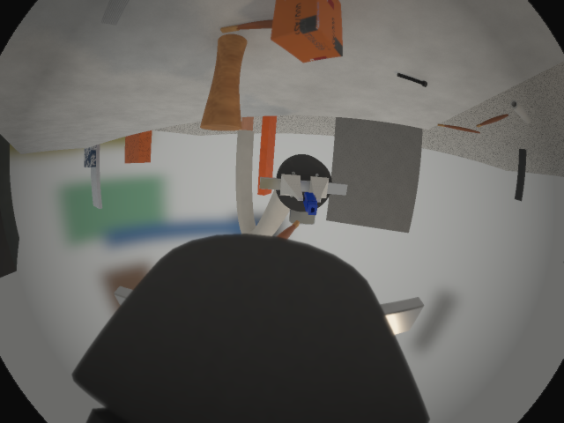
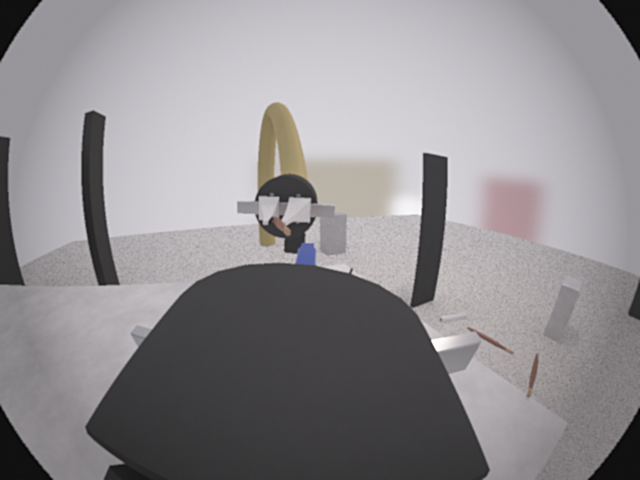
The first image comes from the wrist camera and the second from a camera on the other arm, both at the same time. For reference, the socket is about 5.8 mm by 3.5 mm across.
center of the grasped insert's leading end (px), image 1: (297, 223)
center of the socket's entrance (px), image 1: (312, 210)
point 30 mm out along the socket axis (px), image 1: (317, 222)
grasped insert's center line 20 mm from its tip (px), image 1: (290, 229)
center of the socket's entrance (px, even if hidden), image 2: (308, 250)
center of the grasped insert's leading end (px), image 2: (288, 232)
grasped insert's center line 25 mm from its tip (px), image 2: (282, 226)
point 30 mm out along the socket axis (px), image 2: (310, 234)
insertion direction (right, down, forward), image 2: [0.00, 0.34, -0.94]
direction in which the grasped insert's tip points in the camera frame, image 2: [0.35, 0.21, -0.91]
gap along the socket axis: 24.4 mm
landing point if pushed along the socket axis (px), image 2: (284, 244)
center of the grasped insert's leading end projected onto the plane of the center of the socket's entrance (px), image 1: (296, 212)
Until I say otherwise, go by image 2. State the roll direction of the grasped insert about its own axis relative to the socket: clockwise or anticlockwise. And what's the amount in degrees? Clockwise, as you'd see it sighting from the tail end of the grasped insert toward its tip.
Can't tell exactly from this view: probably between 16° clockwise and 17° anticlockwise. A closer look or another angle would help.
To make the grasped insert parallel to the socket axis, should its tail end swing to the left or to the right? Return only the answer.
right
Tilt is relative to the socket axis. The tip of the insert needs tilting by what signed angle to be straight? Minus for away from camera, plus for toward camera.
-12°
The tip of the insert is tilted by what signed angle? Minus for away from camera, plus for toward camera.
+12°
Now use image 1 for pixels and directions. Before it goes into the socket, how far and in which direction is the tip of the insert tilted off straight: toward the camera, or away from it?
14° away from the camera
